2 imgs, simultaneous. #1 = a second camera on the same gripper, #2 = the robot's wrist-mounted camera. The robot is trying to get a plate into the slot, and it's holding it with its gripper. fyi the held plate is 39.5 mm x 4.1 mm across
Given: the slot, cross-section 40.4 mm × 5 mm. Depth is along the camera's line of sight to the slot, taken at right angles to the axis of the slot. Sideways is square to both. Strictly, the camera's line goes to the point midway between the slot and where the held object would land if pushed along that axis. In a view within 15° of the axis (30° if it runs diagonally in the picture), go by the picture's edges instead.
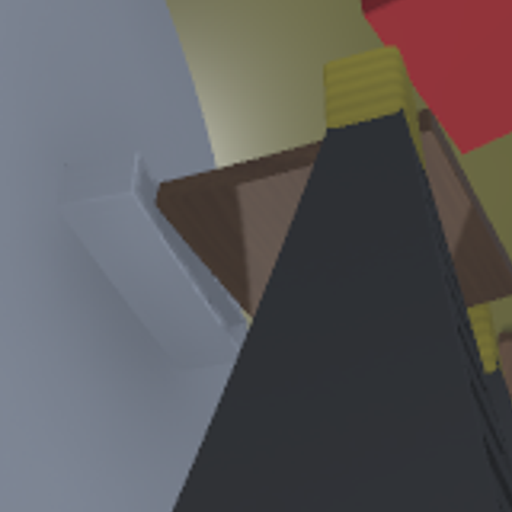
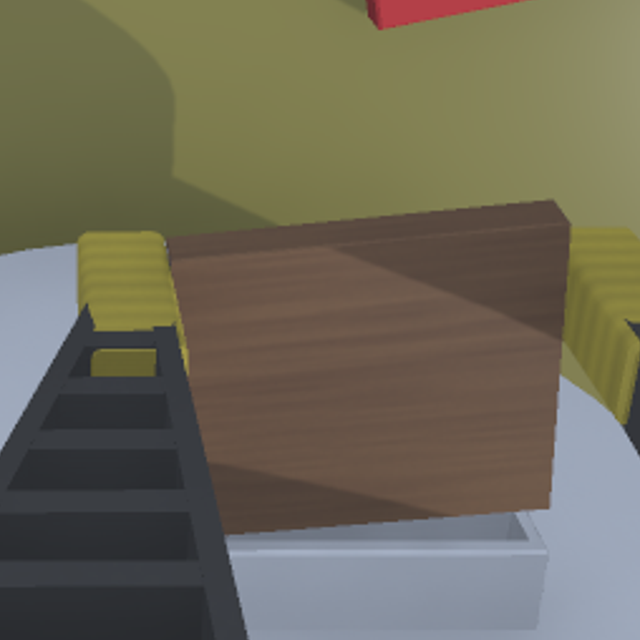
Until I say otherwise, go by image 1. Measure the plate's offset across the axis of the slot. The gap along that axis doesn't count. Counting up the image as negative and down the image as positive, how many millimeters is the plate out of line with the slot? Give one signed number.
+2.2 mm

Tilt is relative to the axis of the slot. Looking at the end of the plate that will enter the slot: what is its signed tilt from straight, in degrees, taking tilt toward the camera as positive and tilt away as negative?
-8°

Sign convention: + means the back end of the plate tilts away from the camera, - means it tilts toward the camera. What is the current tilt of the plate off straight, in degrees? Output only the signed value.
-8

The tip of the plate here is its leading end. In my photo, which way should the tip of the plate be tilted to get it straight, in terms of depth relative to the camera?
Toward the camera
